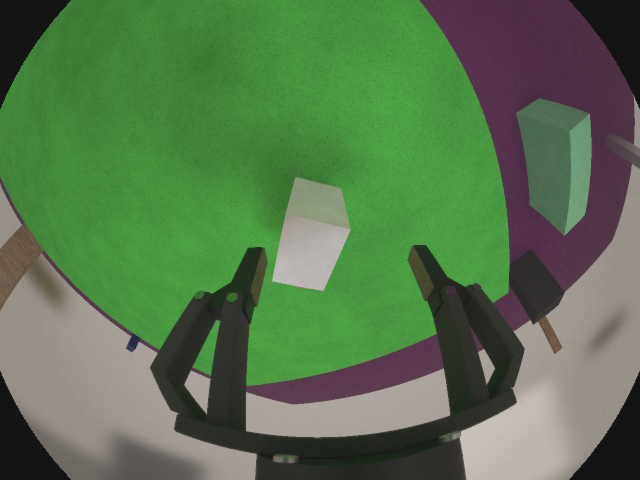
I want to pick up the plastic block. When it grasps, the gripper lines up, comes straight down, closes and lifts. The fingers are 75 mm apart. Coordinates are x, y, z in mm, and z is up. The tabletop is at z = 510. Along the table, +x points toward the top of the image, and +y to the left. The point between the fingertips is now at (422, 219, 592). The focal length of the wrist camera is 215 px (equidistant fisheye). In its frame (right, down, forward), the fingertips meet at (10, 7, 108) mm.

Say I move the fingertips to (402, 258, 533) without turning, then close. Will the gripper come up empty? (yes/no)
yes

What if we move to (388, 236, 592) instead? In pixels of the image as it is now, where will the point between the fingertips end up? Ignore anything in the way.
(308, 297)

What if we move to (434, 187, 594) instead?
(405, 236)

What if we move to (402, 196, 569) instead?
(370, 254)

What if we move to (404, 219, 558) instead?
(334, 242)

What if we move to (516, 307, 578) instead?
(158, 82)

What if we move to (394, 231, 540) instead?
(316, 238)

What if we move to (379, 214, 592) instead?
(343, 305)

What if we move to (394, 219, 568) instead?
(334, 263)
